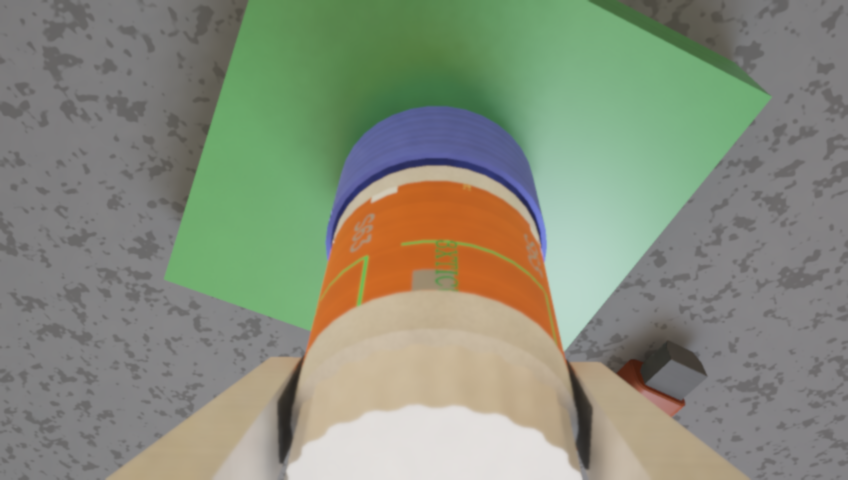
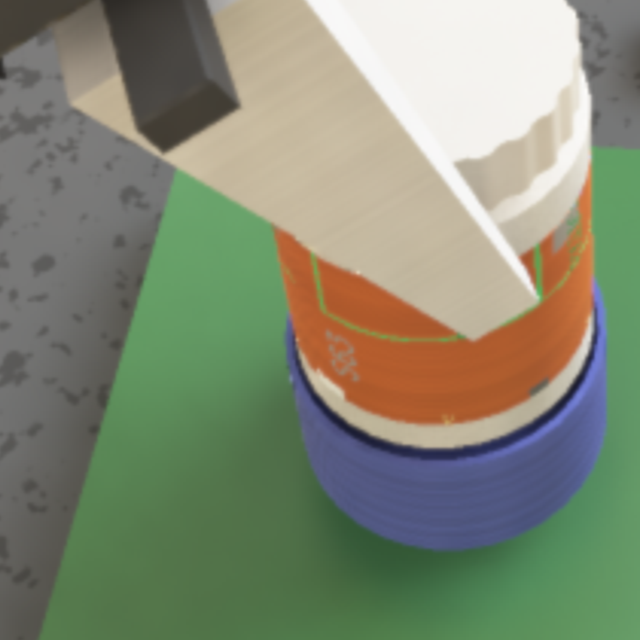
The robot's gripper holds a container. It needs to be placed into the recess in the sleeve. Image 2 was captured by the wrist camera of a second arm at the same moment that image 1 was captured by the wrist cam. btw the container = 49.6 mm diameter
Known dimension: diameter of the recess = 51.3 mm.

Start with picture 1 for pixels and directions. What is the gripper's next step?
It's lined up and straight, so slide it straight in.
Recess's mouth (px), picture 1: (435, 252)
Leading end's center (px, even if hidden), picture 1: (436, 252)
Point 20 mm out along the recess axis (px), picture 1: (435, 305)
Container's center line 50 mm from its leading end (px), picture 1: (434, 413)
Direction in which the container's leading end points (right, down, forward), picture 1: [0.02, -0.56, 0.83]
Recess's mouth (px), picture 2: (445, 325)
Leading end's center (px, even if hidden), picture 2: (445, 324)
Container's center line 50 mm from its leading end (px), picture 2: (423, 129)
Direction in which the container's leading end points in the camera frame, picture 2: [0.06, 0.71, 0.70]
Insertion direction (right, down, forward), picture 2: [0.06, 0.71, 0.70]
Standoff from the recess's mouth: 0.2 mm
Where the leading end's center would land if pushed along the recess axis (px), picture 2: (445, 324)
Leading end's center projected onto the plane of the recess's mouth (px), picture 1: (436, 252)
